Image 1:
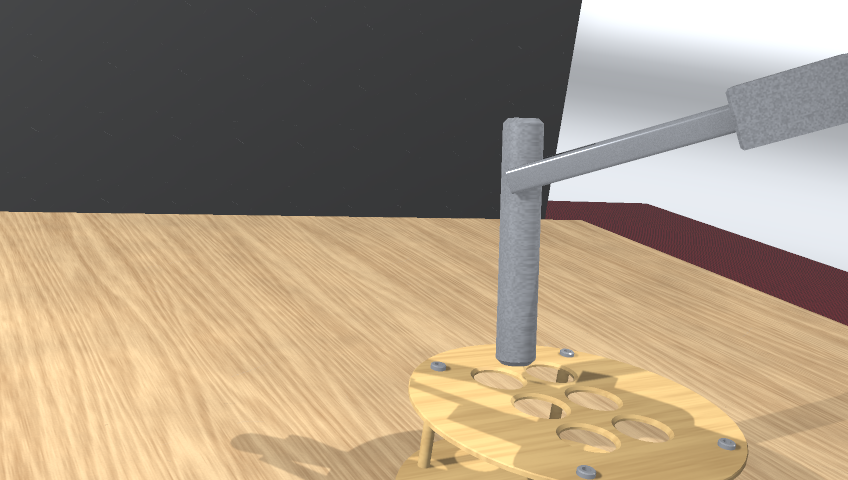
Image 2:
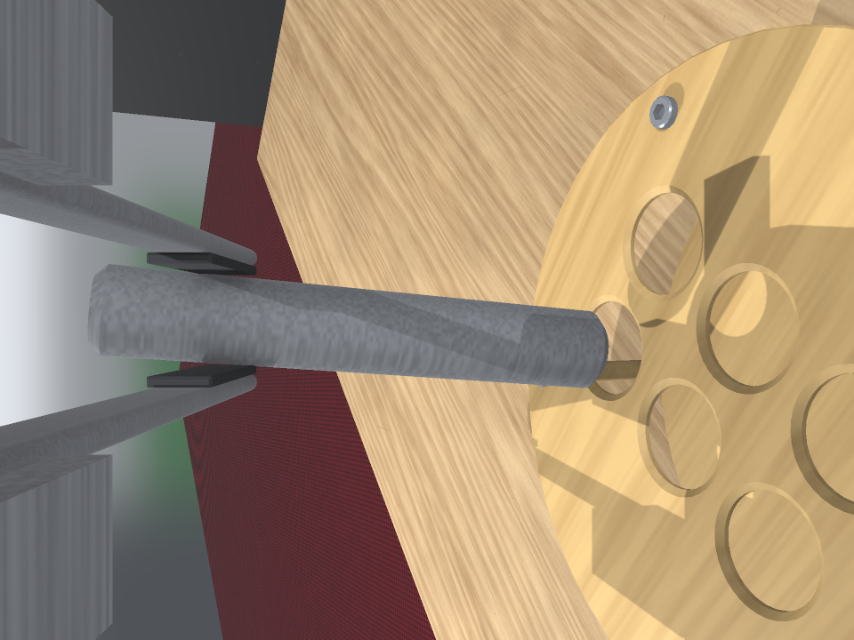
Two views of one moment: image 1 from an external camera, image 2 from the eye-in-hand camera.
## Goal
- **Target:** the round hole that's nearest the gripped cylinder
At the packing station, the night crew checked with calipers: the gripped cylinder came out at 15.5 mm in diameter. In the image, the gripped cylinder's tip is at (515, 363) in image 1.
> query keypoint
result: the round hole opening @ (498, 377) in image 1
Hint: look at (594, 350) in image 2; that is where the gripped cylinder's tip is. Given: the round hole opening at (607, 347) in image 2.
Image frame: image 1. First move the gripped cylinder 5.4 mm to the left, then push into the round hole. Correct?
Not yet. Swing the gripped cylinder's back end 7° to the right and 7° toward the viewer, pivoting on its tip. Then make that move, and slide it straight in.
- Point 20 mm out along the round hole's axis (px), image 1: (506, 329)
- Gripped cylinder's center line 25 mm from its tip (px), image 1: (517, 299)
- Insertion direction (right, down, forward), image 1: [-0.14, 0.96, 0.23]
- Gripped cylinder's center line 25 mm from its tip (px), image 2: (477, 340)
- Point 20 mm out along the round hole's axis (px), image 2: (527, 349)
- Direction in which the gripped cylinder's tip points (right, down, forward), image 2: [0.95, 0.08, 0.30]
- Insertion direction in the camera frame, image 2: [0.90, 0.00, 0.44]
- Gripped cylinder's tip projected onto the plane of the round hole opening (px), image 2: (624, 349)
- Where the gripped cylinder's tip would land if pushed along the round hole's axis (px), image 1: (512, 381)
